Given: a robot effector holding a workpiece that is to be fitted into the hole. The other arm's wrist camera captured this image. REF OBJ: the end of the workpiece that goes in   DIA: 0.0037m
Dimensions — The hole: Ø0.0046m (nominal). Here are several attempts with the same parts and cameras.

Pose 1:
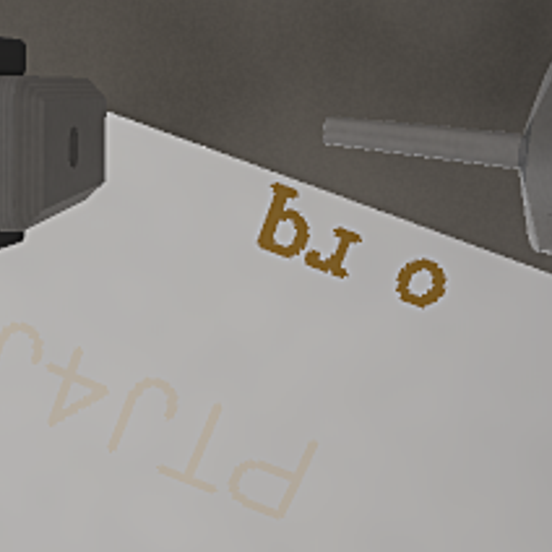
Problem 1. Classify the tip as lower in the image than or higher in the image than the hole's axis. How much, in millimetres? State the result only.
2 mm higher
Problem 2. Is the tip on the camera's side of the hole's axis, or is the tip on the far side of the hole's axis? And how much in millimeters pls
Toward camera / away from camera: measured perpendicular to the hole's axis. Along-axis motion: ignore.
2 mm to the far side
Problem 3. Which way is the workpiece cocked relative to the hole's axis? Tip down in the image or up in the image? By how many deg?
6° up

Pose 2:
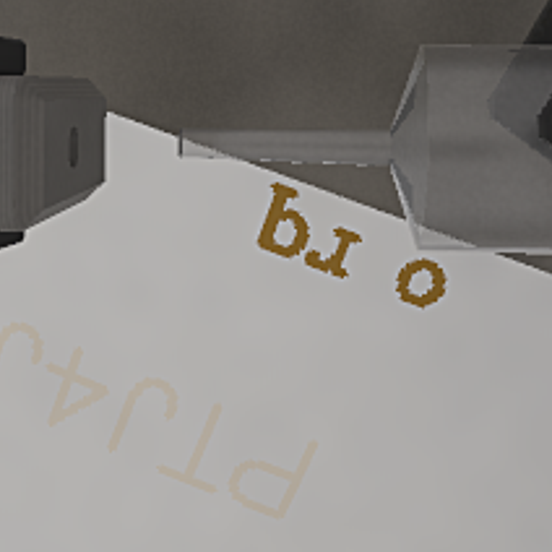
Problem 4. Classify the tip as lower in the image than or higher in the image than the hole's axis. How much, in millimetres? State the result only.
1 mm higher
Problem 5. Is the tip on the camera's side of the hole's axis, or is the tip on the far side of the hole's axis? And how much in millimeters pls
2 mm to the camera's side
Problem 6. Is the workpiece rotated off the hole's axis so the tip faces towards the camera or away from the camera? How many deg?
2° away
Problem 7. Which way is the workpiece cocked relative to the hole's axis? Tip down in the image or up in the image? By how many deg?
0°

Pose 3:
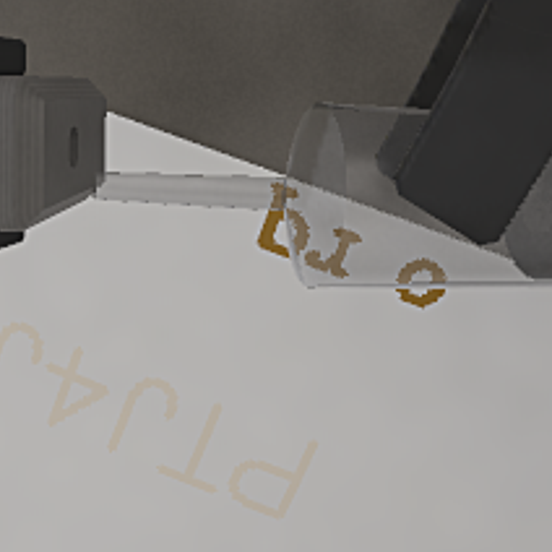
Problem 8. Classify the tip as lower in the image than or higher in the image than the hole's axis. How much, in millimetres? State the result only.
4 mm lower
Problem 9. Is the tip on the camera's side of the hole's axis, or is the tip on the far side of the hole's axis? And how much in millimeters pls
0 mm
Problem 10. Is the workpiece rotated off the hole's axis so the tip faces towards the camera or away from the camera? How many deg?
19° towards
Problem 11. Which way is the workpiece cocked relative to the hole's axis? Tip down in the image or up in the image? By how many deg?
1° up

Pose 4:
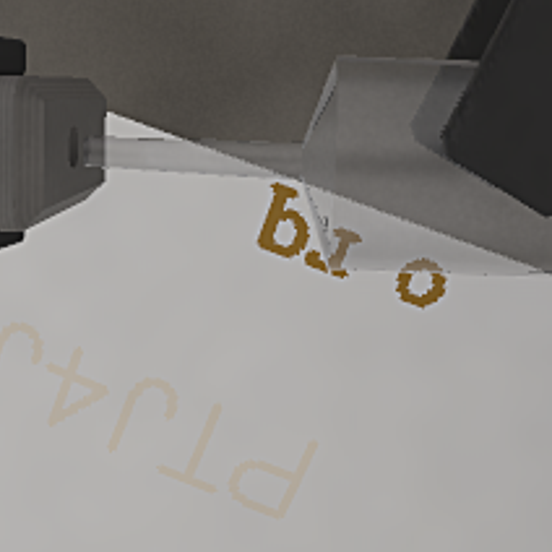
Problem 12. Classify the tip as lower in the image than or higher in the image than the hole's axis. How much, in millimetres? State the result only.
0 mm
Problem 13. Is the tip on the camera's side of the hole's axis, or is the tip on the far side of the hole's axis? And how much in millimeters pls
6 mm to the camera's side
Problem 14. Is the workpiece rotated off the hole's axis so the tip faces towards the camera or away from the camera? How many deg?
0°
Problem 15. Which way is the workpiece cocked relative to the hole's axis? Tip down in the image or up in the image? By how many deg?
1° up

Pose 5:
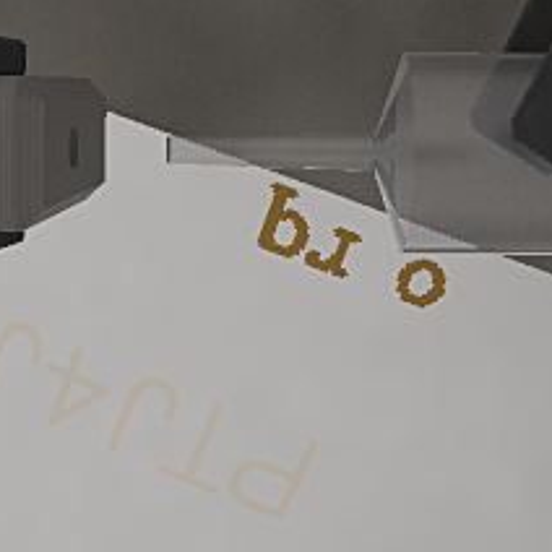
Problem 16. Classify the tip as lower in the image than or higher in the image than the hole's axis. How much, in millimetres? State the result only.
0 mm
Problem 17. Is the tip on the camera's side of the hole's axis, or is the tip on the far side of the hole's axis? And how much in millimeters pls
0 mm
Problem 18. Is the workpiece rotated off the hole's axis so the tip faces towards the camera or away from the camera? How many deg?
0°
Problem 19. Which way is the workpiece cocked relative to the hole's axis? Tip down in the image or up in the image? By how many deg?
0°

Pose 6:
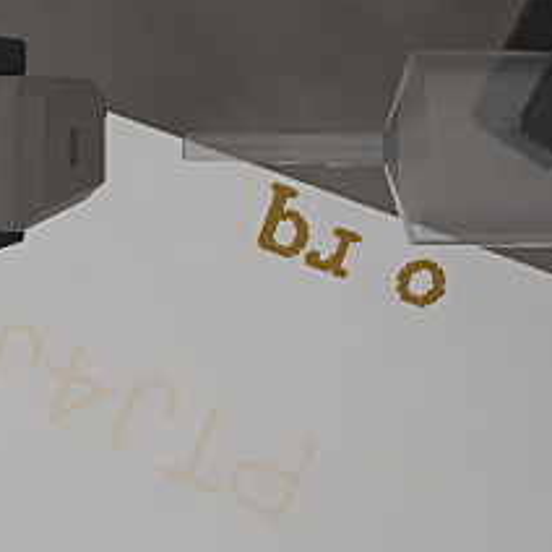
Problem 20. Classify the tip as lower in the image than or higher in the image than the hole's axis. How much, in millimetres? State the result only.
0 mm
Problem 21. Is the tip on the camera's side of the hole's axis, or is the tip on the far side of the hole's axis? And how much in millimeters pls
2 mm to the far side
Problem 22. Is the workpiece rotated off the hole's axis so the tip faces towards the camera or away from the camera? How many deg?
3° towards
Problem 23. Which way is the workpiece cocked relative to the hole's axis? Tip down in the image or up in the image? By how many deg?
0°

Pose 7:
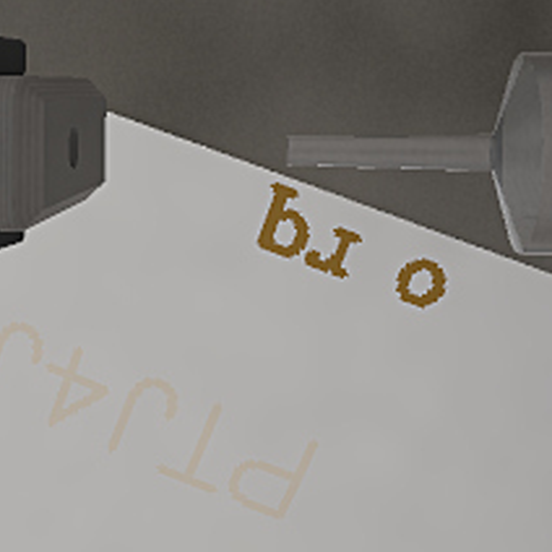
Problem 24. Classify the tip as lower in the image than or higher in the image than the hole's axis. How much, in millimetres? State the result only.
0 mm
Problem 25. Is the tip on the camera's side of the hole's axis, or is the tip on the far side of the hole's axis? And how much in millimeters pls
0 mm
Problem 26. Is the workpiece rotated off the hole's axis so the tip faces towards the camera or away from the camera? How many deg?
0°
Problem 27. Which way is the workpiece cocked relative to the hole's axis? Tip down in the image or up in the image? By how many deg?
0°

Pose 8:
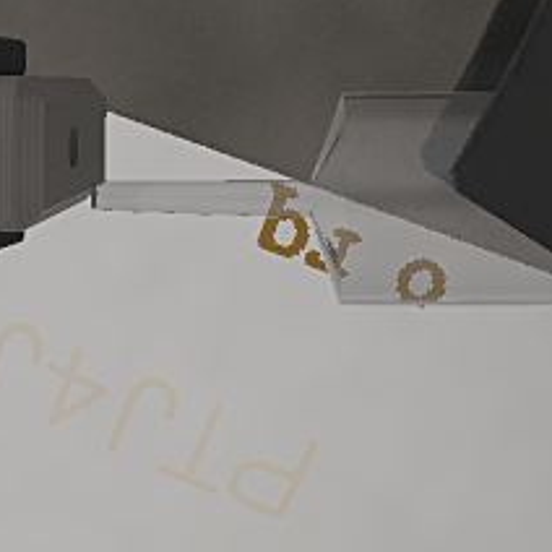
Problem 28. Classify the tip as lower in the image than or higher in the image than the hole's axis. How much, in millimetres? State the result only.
5 mm lower
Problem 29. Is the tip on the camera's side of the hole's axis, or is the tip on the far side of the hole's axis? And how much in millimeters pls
6 mm to the camera's side
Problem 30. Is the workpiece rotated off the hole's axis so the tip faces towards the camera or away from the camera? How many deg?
0°
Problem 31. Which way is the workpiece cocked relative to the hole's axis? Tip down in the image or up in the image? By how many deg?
1° down
